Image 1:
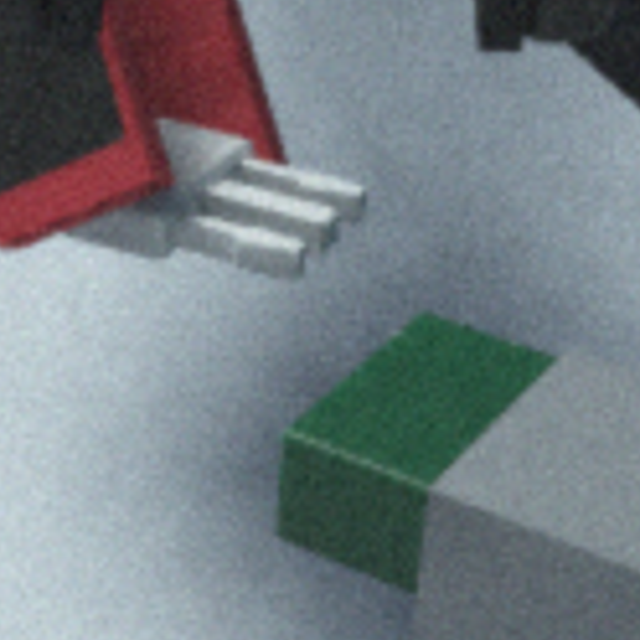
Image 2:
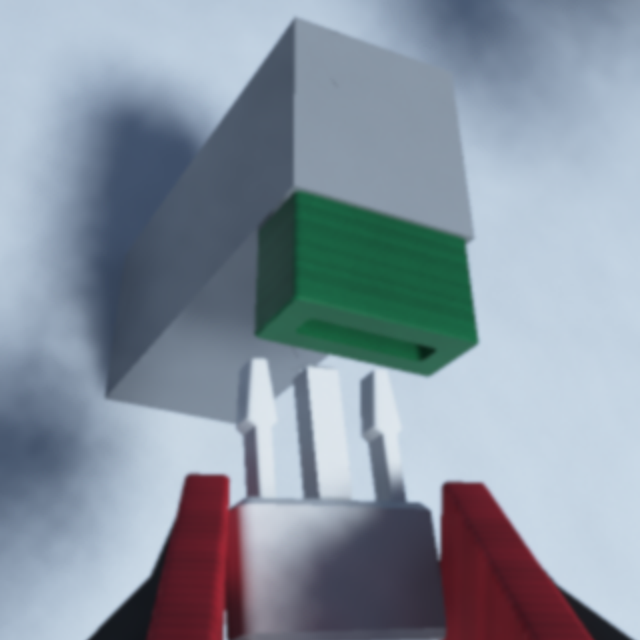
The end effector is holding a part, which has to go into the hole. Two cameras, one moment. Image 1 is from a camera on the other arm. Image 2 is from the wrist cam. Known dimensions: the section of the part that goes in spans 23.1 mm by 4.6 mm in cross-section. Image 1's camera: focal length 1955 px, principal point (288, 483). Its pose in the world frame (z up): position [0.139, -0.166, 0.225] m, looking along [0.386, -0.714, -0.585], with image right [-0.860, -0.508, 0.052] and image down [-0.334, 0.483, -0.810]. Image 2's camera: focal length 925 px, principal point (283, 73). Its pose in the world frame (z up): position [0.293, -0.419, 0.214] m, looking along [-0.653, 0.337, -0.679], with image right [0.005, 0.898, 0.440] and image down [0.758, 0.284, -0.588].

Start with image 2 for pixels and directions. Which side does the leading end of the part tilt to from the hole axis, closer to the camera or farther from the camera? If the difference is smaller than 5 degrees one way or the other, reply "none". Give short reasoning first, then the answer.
Leading end at (314, 370)
30 mm back along its center line: (340, 621)
If it were straight, that would be at (316, 620)
The difference has a component of 3.4 px farther from the camera
At about 1.86 px/mm, that's 3.4 / 1.86 = 1.8 mm
Its tail end leans asin(1.8 / 30) = 3° that way, so its leading end points closer to the camera
=> none

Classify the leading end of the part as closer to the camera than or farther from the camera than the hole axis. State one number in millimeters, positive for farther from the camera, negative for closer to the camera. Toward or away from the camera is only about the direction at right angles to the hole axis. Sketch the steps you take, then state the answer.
Image 2: leading end at (314, 370), hole at (367, 341)
Image 1: leading end at (332, 233), hole at (351, 420)
Let g be the gap along the axis, d the offset away from image 2's camera, and s the offset to the right in image 2
s ≈ -7.9 mm
In image 2 it looks 3.8 mm out along the axis: 0.91 g + 0.42 d + 0.01 s = 3.8
In image 1 it looks -21.2 mm across the axis (down is positive): 0.99 d + 0.13 s = -21.2
Solving: g = 13.7 mm, d = -20.4 mm
=> -20.4

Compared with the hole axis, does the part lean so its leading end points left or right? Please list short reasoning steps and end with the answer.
Leading end at (314, 370)
30 mm back along its center line: (340, 621)
If it were straight, that would be at (316, 620)
The difference has a component of 23.3 px right
At about 8.58 px/mm, that's 23.3 / 8.58 = 2.7 mm
Its tail end leans asin(2.7 / 30) = 5° that way, so its leading end points left
=> left

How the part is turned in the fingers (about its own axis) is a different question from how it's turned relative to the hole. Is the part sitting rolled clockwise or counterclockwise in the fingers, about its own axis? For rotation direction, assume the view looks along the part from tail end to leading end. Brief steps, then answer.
Across its leading end, its midline runs from (245, 364) to (380, 376)
Square in the fingers, that would run from (239, 375) to (389, 366)
So it's rolled about 22° clockwise
=> clockwise
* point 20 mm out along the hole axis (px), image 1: (214, 367)
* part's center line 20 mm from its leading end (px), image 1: (192, 196)
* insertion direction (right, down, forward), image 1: [0.85, 0.34, -0.40]
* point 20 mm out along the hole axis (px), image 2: (373, 467)
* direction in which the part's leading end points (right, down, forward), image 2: [-0.08, -0.78, 0.62]
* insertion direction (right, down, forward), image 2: [0.01, -0.75, 0.66]
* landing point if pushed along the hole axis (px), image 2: (314, 280)
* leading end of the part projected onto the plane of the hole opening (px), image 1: (427, 266)

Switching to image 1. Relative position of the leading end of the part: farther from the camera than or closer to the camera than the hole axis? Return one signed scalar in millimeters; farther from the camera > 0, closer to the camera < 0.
+6.2

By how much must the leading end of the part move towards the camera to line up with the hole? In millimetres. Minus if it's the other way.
+6.2
